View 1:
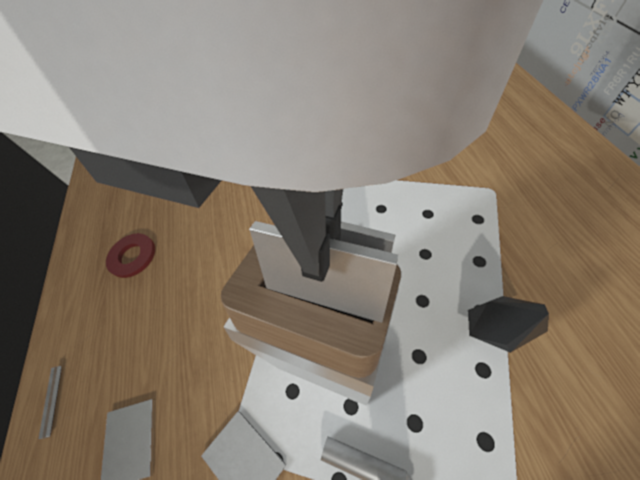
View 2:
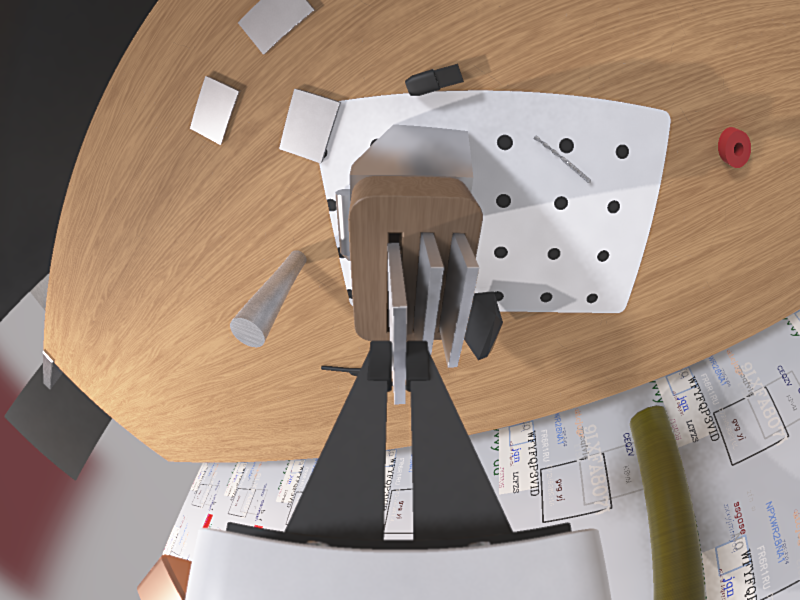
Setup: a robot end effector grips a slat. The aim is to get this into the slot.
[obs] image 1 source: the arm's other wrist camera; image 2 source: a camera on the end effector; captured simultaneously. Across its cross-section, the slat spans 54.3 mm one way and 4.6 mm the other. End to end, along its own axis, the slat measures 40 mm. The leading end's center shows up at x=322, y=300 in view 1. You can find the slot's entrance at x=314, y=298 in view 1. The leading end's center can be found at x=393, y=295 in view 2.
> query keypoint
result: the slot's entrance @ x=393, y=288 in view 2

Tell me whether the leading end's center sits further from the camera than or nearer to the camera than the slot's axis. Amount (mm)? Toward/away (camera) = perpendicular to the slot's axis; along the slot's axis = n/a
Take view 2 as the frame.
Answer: Further, 4 mm

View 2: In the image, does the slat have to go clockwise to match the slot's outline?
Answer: Yes.

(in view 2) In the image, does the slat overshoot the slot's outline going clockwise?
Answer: No.
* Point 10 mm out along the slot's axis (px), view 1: x=313, y=285
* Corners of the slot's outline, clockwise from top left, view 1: x=264, y=276, x=376, y=312, x=372, y=323, x=259, y=285
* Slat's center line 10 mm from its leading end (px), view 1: x=322, y=288
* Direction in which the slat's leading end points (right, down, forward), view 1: [0.05, 0.68, 0.73]
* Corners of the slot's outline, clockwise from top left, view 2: x=388, y=233, x=402, y=233, x=398, y=332, x=386, y=332
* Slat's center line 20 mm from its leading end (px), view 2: x=396, y=326
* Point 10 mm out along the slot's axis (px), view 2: x=395, y=302
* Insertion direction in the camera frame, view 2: [-0.07, -0.63, 0.77]
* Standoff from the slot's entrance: 0 mm
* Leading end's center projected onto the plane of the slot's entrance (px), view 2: x=393, y=295
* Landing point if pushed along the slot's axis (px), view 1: x=322, y=300

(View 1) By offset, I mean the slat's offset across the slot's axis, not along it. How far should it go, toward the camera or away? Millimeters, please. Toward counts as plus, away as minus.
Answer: -2 mm

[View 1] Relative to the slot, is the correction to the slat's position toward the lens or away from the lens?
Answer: Away from the lens
